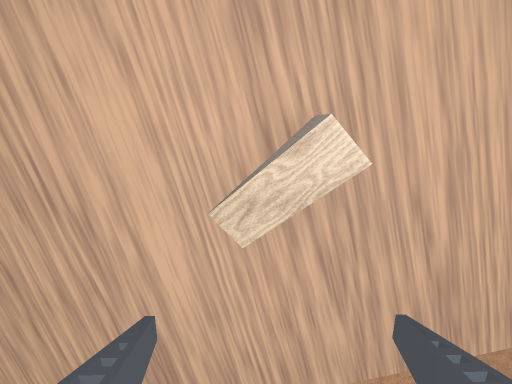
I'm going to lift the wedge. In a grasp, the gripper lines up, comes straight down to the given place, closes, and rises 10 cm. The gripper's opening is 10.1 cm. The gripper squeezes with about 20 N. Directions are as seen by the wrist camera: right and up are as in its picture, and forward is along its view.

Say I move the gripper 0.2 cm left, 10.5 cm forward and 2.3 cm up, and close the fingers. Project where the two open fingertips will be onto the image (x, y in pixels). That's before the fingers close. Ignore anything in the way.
(201, 234) and (325, 233)

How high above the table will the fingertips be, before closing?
1.0 cm

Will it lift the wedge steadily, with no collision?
No

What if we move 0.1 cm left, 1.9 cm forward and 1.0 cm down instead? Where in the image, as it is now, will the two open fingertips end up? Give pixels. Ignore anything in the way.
(168, 327) and (371, 326)
